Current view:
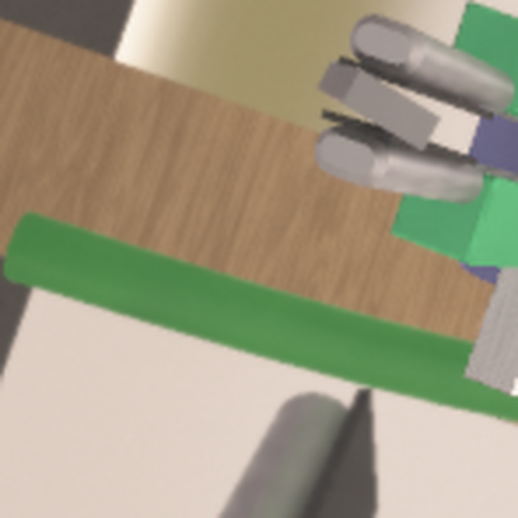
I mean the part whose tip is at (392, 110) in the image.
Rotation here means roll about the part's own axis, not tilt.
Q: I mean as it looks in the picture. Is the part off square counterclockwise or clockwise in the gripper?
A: Clockwise
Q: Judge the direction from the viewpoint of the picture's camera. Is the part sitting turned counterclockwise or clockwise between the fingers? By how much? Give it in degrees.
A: Clockwise, 11 deg
